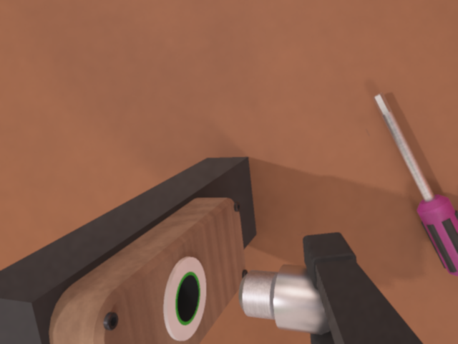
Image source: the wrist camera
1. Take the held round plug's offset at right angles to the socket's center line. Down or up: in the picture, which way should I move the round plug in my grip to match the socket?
down

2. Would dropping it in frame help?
Yes

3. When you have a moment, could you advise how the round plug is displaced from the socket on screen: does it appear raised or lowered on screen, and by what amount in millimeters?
Raised, 4 mm

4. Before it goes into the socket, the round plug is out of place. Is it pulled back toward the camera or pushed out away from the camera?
Pushed out

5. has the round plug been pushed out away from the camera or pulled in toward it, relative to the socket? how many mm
pushed out away from the camera, 7 mm
